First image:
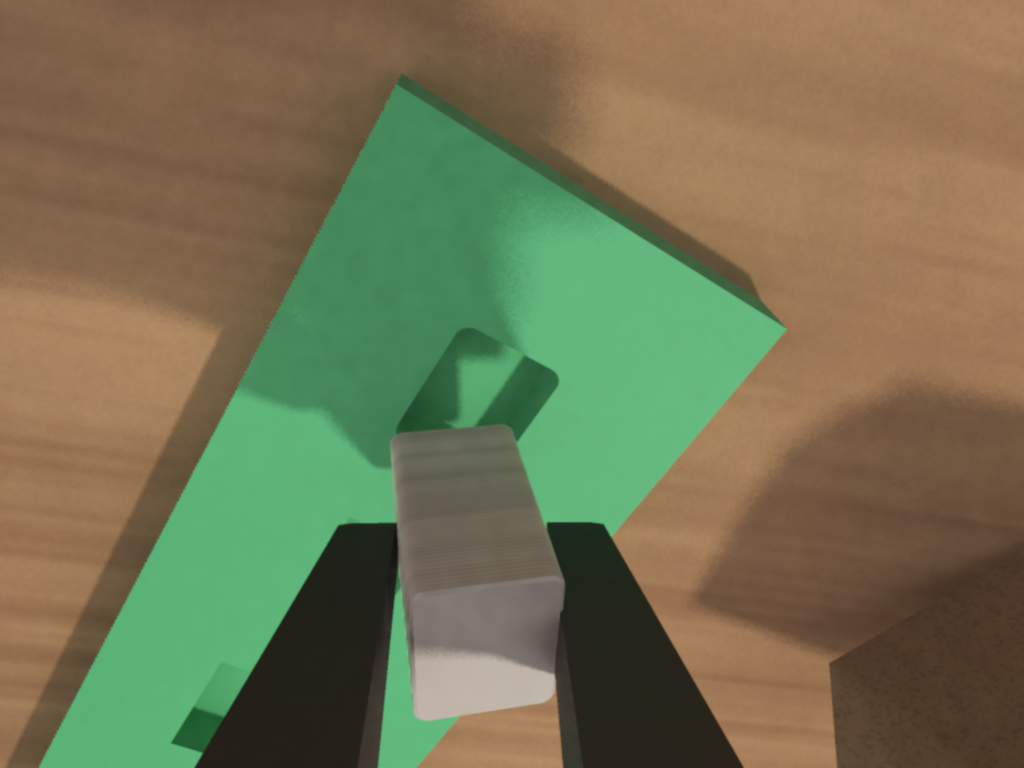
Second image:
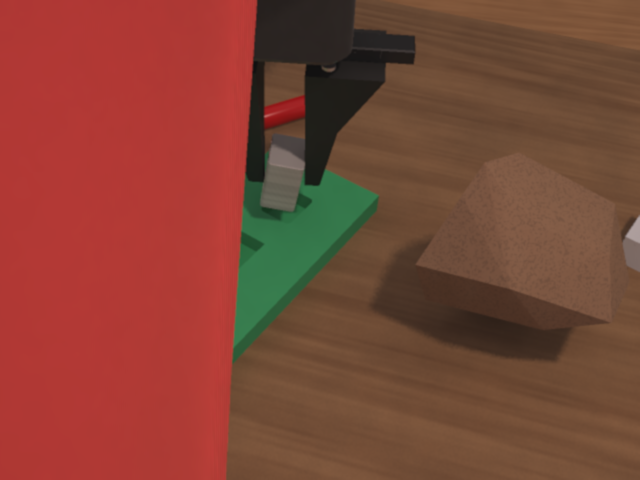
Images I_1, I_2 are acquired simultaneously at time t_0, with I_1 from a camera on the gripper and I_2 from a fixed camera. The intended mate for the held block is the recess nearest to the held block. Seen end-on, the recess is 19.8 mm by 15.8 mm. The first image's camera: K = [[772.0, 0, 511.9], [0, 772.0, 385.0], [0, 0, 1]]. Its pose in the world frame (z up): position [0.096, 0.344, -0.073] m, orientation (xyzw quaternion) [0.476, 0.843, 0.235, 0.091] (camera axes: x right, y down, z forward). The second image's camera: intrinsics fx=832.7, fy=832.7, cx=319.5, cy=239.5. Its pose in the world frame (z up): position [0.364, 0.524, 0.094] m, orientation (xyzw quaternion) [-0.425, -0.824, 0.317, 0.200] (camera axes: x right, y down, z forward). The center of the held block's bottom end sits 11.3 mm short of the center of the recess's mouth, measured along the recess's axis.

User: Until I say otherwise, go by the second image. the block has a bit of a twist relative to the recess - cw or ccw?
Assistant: ccw

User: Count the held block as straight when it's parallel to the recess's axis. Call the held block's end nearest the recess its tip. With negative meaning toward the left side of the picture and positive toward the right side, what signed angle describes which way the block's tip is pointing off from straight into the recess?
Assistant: -7°

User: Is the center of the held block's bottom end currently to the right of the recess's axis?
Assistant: No

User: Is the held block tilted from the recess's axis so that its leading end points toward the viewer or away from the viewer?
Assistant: Away

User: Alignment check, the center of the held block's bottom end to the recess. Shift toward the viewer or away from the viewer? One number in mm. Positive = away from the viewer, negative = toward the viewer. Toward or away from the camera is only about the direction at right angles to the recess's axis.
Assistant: 5.1
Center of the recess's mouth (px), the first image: x=476, y=406
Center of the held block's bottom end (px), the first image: x=452, y=488
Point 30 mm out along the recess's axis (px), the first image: x=485, y=554
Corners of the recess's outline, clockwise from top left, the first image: x=463, y=322, x=564, y=376, x=488, y=481, x=390, y=435
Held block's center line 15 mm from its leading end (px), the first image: x=470, y=574
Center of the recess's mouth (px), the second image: x=286, y=204
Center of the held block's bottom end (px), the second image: x=278, y=193
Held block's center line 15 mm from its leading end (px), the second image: x=284, y=169
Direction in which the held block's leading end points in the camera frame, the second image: [-0.19, 0.64, 0.75]
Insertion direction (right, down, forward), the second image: [-0.06, 0.69, 0.72]
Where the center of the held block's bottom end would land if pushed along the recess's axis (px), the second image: x=278, y=212
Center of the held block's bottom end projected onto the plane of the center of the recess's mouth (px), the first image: x=452, y=439

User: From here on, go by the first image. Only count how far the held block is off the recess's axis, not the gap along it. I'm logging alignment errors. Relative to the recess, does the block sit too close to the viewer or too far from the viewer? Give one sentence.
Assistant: It sits too far from the viewer.

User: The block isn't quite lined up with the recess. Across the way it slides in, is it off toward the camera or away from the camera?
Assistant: away

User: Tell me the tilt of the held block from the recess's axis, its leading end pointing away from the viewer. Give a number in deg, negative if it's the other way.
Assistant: -3

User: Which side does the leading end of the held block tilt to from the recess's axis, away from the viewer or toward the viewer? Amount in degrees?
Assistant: Toward, 3°
